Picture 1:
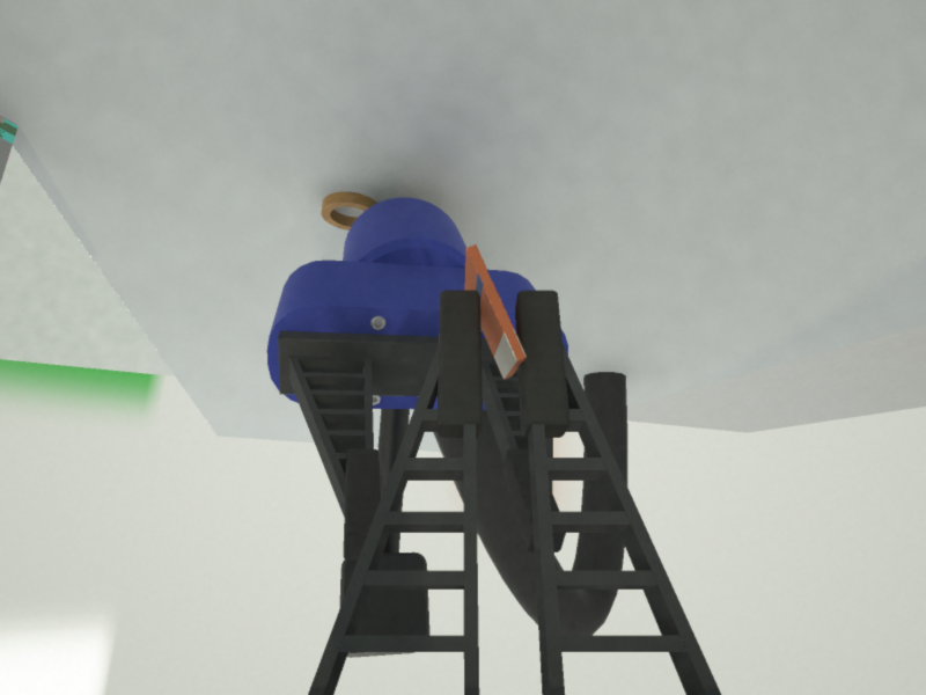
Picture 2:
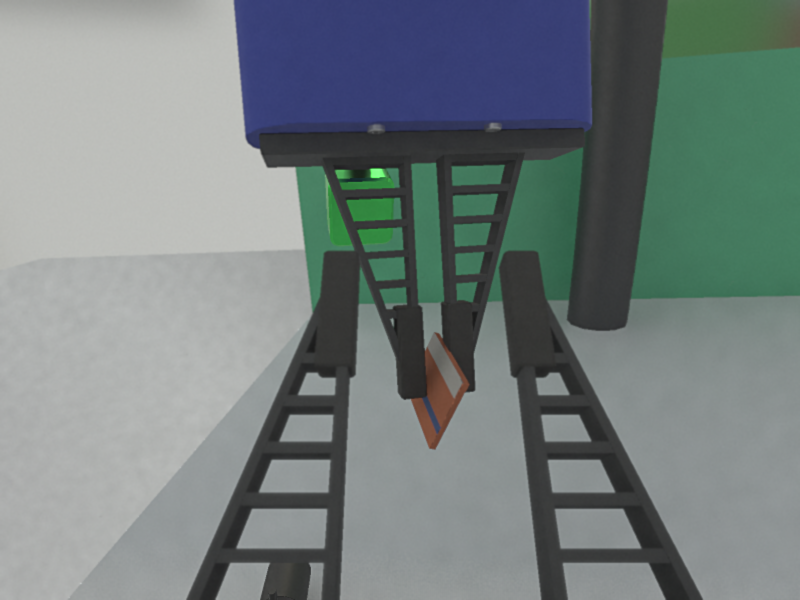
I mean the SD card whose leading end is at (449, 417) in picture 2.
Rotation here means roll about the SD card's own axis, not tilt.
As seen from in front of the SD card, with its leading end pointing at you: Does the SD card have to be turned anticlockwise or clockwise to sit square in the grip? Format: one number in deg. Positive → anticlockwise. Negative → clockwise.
23
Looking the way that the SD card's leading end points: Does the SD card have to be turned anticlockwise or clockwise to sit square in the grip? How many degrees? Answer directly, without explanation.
clockwise, 23 deg
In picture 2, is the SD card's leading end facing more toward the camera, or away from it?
toward
